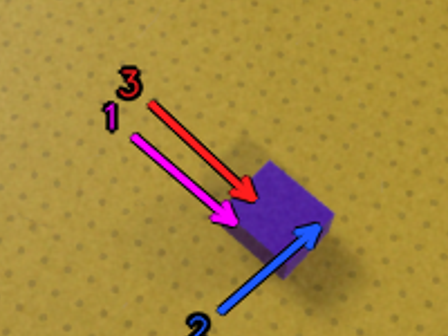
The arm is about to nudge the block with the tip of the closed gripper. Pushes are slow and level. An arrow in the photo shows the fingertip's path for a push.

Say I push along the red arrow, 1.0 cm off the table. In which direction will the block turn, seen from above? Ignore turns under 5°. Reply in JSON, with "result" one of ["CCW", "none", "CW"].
{"result": "none"}
